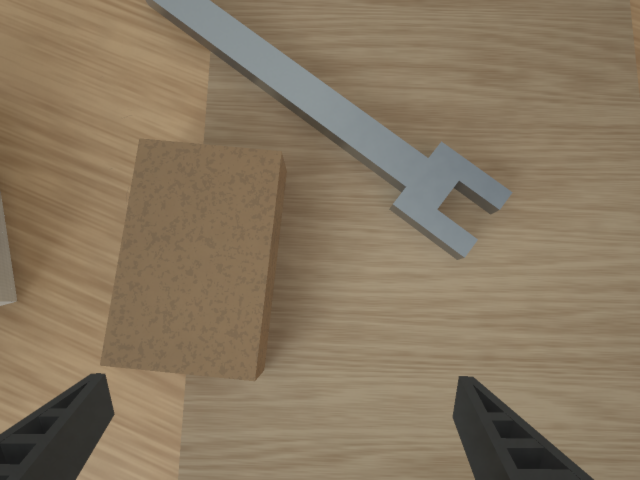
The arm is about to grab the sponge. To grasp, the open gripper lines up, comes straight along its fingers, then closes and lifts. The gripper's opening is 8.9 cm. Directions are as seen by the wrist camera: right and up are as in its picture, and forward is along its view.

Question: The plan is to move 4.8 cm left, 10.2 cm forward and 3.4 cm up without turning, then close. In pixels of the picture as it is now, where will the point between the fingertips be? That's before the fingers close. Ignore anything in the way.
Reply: (207, 251)

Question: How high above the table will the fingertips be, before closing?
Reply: 1.5 cm

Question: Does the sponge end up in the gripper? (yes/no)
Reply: yes

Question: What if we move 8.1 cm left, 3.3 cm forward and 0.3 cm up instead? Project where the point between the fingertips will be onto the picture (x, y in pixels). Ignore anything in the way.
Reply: (53, 349)

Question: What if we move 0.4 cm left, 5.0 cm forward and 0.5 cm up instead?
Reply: (284, 332)

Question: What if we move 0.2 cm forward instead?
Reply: (283, 393)

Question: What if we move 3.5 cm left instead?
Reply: (146, 395)
